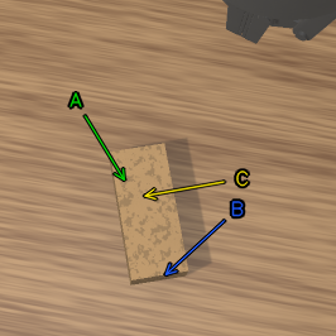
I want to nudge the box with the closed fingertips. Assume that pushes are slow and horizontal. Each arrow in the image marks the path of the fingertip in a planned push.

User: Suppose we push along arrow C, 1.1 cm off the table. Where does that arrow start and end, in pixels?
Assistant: From (224, 181) to (145, 195)

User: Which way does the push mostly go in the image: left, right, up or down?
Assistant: left

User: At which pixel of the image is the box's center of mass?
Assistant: (147, 213)

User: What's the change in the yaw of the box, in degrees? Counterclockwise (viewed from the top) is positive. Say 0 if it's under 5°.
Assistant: 33
